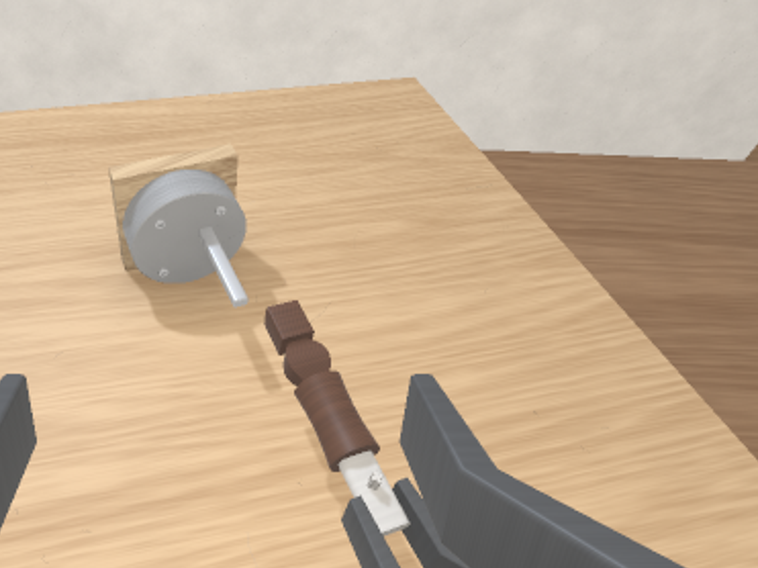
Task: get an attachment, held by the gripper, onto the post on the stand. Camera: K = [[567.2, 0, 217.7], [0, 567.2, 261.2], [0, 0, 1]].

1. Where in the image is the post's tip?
(241, 303)
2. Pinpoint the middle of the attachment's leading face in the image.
(280, 311)
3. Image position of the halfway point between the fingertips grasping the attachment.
(373, 499)
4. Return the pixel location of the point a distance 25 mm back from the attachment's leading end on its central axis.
(304, 359)
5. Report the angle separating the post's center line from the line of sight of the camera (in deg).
54
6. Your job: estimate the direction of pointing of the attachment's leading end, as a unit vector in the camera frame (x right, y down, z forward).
[-0.32, -0.71, 0.63]
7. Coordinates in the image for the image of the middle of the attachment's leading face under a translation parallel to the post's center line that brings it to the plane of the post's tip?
(263, 281)
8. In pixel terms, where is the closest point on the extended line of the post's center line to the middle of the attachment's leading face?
(256, 333)
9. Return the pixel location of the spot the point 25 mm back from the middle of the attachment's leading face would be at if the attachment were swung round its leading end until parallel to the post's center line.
(305, 357)
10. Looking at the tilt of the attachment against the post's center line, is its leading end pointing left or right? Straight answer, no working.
Right
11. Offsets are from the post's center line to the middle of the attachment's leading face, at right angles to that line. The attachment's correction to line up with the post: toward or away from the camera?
Away
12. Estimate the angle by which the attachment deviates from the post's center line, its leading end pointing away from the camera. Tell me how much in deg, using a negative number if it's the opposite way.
-1
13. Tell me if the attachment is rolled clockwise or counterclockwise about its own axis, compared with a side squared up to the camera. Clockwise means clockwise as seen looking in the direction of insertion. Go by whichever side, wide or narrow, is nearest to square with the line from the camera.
Clockwise
